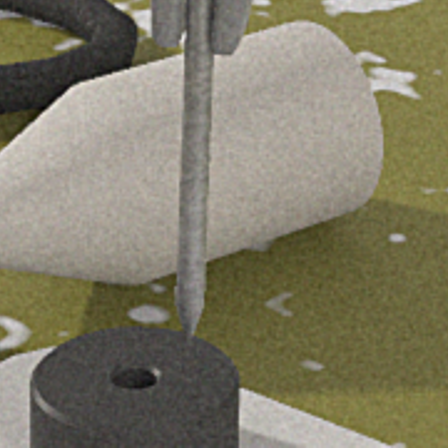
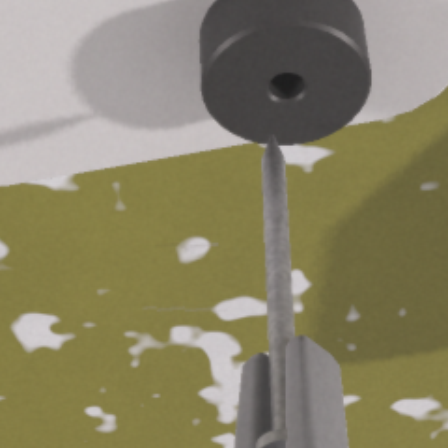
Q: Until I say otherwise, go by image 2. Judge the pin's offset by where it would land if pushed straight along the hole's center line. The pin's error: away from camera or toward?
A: Away from the camera.
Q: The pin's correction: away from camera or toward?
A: Toward the camera.
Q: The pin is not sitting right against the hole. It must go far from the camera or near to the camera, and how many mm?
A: Near to the camera, by 4.2 mm.
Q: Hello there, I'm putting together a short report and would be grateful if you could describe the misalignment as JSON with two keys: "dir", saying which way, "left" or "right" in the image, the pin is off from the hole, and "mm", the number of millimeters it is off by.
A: {"dir": "left", "mm": 1.8}
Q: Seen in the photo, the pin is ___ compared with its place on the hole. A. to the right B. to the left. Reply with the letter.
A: B
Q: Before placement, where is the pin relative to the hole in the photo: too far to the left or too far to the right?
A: It's too far to the left.
